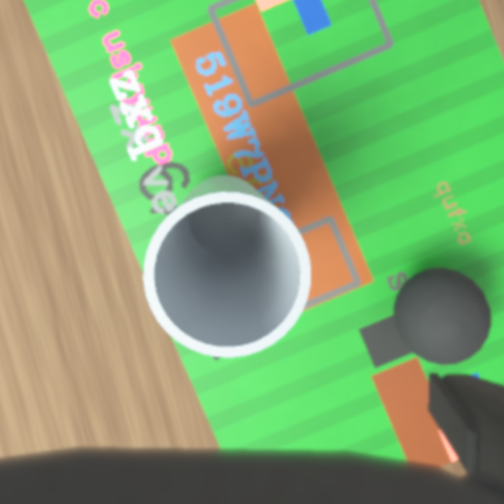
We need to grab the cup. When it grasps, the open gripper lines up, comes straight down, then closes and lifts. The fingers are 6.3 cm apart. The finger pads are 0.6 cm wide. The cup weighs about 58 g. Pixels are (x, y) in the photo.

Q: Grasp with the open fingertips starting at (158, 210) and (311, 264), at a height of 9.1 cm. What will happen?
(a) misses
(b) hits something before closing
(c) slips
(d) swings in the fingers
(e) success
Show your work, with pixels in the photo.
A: Way in: clear.
The fingers overlap it by 2.1 cm from their tips.
Width at the pads: 5.7 cm
Once gripped, the pads press on it about 10° from head-on.
Weight: about 58 g
Center of mass: (225, 241), 1.0 cm horizontally from the middle of where it's gripped
The pads can hold that.
Answer: e
